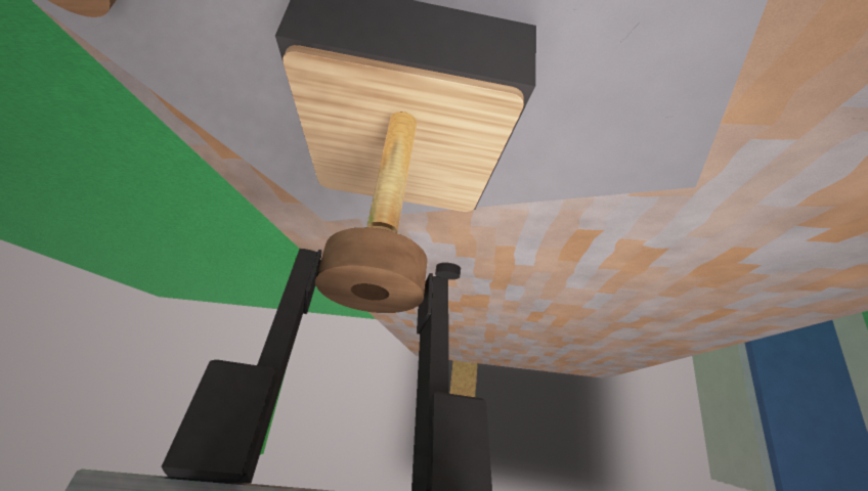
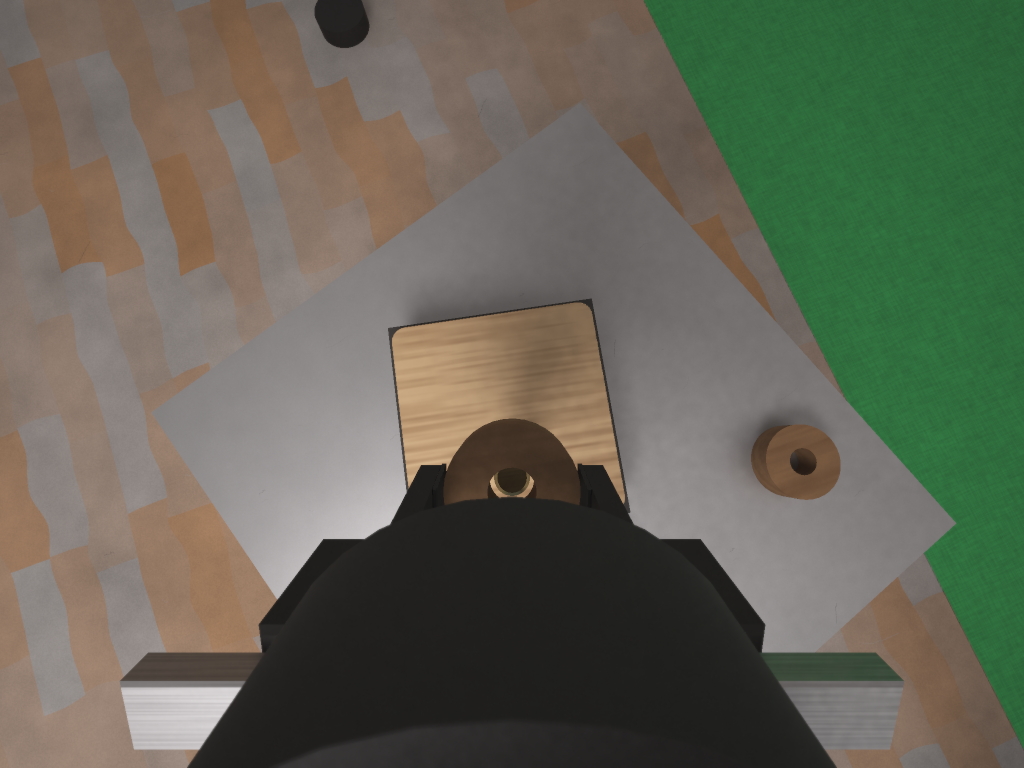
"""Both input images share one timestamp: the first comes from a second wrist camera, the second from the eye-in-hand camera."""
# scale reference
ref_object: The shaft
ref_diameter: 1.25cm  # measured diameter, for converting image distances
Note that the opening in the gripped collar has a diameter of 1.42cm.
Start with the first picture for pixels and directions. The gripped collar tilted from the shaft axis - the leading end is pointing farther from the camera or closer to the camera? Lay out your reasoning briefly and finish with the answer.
If it were straight, the gripped collar would be seen about 70° from end-on
It's seen about 61° from end-on
Its tail end leans 70 - 61 = 9° closer to the camera, so its leading end points farther from the camera
So: farther
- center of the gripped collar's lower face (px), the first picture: (376, 256)
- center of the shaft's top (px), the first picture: (381, 231)
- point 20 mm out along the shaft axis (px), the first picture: (372, 279)
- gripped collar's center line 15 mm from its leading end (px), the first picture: (370, 291)
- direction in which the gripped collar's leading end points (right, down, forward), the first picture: [0.08, -0.84, 0.54]
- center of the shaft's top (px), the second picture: (512, 477)
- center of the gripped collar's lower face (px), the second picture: (512, 479)
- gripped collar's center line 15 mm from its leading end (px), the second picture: (512, 491)
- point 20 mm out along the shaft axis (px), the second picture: (512, 482)
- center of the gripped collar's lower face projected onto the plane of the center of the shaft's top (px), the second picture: (512, 477)
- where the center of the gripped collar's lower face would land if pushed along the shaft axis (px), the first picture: (381, 231)
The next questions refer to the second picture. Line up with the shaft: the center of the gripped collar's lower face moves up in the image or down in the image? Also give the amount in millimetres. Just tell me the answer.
down, 0.1 mm
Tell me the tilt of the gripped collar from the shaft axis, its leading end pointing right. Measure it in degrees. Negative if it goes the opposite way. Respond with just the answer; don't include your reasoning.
0
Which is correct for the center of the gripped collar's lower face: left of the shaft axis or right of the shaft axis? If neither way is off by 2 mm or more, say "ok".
ok
